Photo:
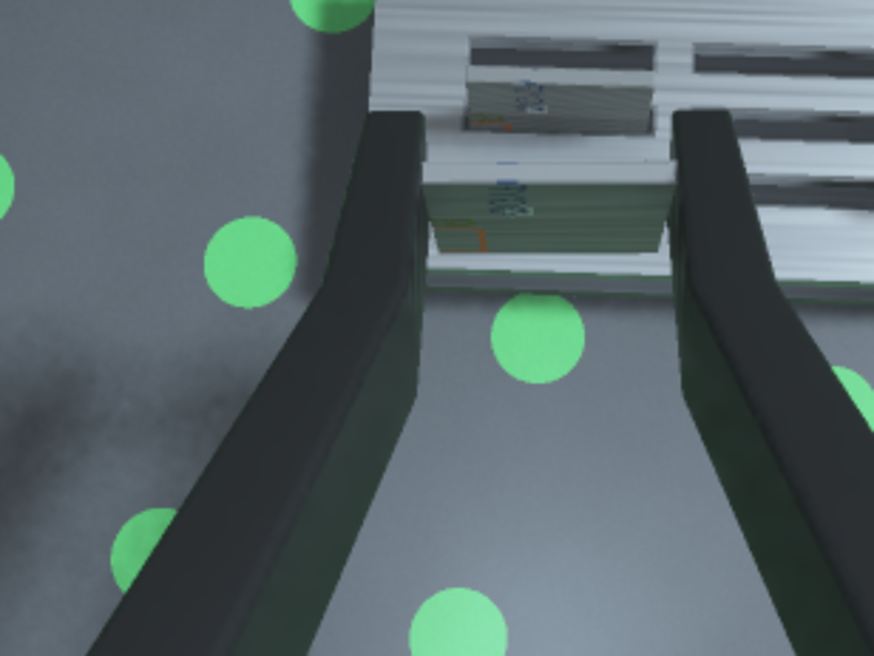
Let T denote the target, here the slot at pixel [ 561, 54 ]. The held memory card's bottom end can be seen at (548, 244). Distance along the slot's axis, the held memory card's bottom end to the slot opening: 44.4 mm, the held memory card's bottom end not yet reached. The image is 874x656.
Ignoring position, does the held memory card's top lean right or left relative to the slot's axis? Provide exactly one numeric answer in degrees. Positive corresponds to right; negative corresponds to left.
0
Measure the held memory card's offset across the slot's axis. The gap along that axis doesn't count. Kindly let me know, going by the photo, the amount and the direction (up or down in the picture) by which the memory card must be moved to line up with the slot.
Up, 37 mm
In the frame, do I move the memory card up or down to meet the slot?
up
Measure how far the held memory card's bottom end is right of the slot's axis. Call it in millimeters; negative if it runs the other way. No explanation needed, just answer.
-2
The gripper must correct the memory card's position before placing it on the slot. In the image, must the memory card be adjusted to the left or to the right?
To the right
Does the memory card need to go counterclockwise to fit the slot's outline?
No
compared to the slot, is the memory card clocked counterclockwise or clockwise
counterclockwise
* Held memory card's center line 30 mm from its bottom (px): (548, 177)
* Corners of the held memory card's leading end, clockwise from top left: (439, 235), (657, 235), (657, 253), (439, 254)
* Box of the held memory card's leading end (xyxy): [439, 235, 657, 254]
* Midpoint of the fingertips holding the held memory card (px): (548, 170)
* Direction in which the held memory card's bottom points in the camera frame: [0.00, 0.27, 0.96]
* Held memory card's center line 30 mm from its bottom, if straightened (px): (548, 177)
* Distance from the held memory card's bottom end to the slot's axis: 37 mm
